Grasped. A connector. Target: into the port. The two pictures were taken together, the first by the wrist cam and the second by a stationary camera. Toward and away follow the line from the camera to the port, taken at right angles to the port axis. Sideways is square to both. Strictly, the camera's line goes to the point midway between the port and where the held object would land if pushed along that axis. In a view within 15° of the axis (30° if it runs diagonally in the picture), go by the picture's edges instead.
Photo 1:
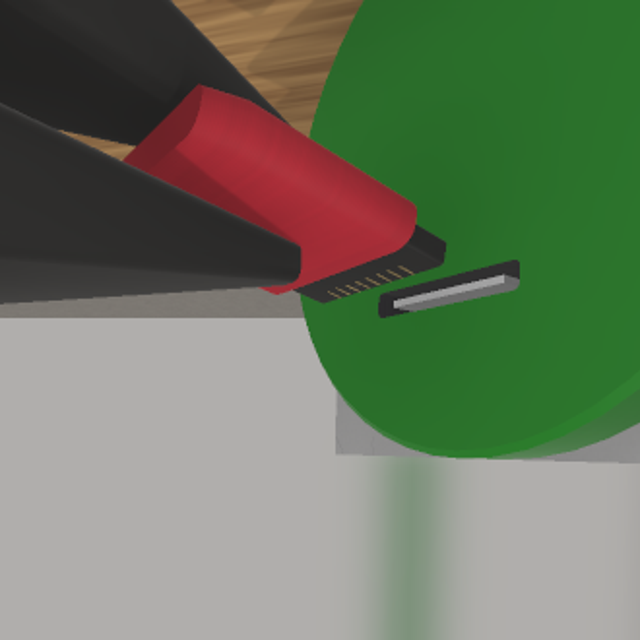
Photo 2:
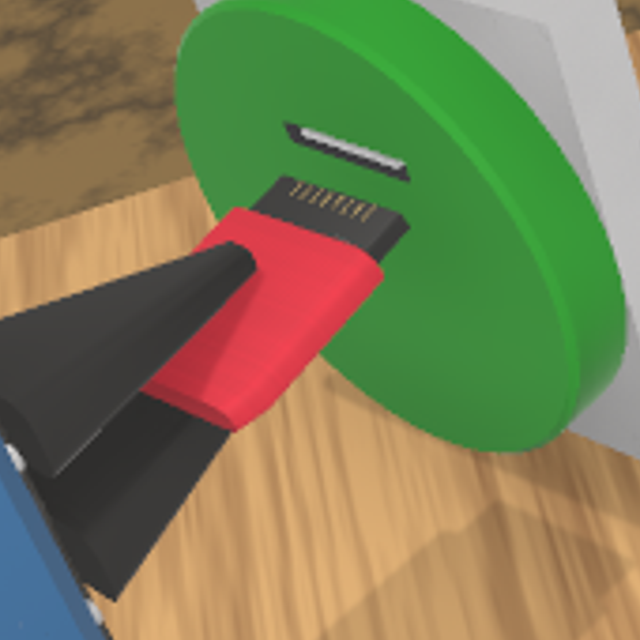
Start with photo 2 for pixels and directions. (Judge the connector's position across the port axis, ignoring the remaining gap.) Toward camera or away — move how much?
5 mm away from the camera.
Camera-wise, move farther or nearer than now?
Farther
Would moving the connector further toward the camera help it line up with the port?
No
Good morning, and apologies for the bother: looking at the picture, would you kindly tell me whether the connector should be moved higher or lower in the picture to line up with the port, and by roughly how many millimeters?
Higher, by 7 mm
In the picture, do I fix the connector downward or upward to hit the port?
Fix it upward in the picture.
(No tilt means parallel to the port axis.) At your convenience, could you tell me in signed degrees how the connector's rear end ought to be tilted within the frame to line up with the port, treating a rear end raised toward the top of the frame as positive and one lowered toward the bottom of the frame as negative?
+9.3°
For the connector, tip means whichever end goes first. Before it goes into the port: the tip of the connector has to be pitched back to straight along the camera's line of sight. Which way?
Away from the lens
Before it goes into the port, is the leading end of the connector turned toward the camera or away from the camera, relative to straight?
toward
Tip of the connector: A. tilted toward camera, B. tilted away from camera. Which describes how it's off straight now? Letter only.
A
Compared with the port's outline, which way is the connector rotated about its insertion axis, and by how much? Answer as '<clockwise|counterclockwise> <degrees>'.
counterclockwise 1.9
